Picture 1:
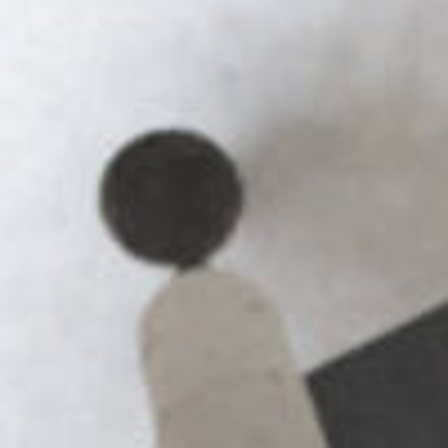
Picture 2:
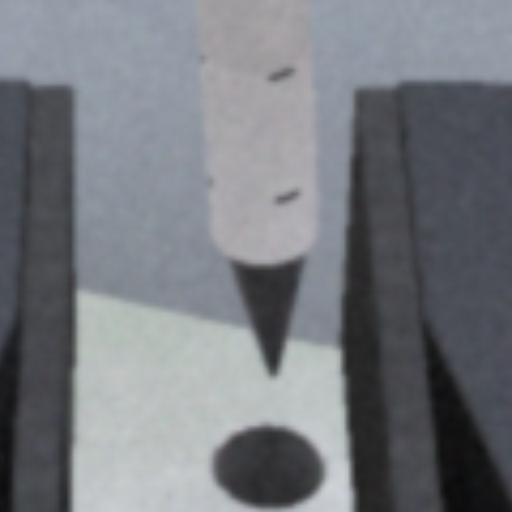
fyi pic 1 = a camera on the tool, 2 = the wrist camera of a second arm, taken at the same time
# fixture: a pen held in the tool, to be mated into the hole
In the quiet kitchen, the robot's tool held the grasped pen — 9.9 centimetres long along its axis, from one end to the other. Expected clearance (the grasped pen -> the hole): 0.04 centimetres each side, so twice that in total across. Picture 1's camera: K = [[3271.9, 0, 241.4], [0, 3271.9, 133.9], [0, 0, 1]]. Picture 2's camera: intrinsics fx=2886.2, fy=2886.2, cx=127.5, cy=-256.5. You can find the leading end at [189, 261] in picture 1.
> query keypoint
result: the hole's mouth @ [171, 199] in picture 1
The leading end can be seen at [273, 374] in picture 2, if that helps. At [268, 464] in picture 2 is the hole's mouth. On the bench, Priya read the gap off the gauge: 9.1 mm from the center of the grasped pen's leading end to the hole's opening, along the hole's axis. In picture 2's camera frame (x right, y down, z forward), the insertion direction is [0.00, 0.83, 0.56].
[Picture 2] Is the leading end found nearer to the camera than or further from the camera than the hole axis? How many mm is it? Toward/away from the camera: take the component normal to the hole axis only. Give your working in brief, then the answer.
Picture 2: leading end at [273, 374], hole at [268, 464]
Picture 1: leading end at [189, 261], hole at [171, 199]
Let g be the gap along the axis, d the offset away from picture 2's camera, and s the offset to the right in picture 2
s ≈ 0.1 mm
In picture 2 it looks 7.7 mm out along the axis: 0.67 g + 0.74 d = 7.7
In picture 1 it looks 1.5 mm across the axis (right is positive): 0.73 d - 0.68 s = 1.5
Solving: g = 9.1 mm, d = 2.1 mm
Answer: Further, 2.1 mm

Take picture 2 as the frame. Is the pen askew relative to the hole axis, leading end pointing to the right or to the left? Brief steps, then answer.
Leading end at [273, 374]
30 mm back along its center line: [258, 103]
If it were straight, that would be at [283, 119]
The difference has a component of 26.2 px to the left
At about 12.02 px/mm, that's 26.2 / 12.02 = 2.2 mm
Its tail end leans asin(2.2 / 30) = 4° that way, so its leading end points to the right
Answer: Right

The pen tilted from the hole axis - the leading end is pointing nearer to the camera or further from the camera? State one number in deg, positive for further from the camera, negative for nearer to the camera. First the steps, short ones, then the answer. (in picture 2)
If it were straight, the pen would be seen about 44° from end-on
It's seen about 48° from end-on
Its tail end leans 48 - 44 = 4° further from the camera, so its leading end points nearer to the camera
Answer: -4
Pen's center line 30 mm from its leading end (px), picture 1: [229, 410]
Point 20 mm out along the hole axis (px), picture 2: [275, 304]
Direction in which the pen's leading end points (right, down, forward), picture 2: [0.07, 0.86, 0.50]
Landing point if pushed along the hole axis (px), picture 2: [270, 446]
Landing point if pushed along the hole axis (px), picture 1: [191, 223]

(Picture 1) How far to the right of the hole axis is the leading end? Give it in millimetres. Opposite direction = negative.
+1.5

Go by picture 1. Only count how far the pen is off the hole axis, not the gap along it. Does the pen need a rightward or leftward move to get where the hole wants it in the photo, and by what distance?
Leftward, 1.5 mm

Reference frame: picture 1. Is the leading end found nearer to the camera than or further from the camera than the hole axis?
Further
